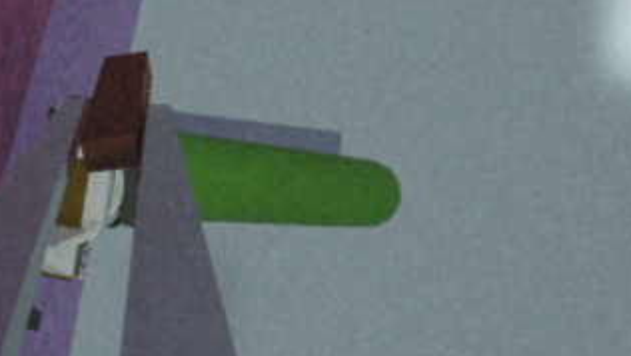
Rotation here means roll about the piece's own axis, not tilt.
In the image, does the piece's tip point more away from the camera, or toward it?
Away
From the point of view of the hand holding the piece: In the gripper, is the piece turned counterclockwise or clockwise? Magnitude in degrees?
Counterclockwise, 13 deg
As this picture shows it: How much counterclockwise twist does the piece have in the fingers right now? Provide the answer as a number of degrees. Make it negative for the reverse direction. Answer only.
13
